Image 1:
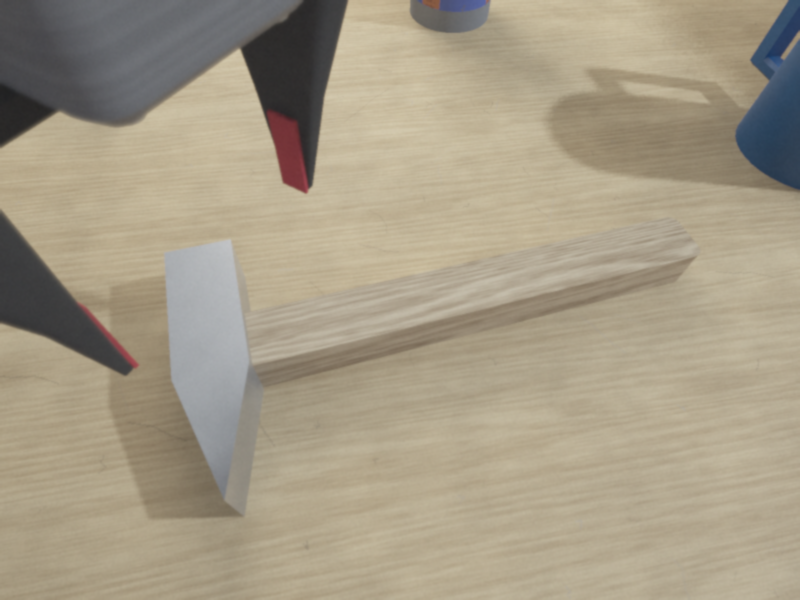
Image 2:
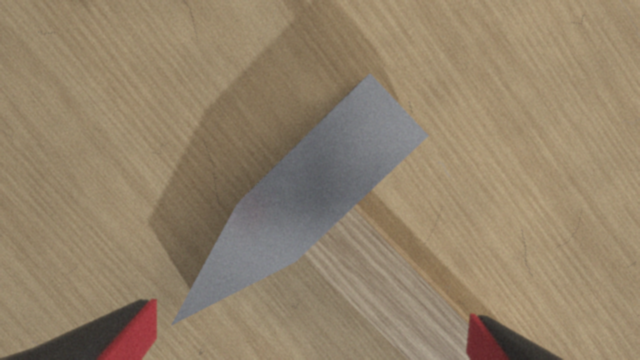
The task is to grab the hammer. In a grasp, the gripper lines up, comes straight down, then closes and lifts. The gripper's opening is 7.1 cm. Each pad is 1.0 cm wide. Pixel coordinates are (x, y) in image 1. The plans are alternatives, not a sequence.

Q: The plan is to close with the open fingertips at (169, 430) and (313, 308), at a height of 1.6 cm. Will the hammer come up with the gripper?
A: No

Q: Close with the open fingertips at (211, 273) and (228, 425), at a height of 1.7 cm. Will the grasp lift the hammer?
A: No.

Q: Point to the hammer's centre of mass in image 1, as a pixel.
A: (249, 340)

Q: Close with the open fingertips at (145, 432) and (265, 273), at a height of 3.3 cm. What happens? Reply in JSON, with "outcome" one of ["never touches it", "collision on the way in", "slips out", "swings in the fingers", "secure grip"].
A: {"outcome": "never touches it"}

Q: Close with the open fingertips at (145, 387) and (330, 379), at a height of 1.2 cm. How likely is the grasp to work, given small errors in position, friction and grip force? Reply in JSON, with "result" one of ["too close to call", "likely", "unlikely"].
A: {"result": "likely"}
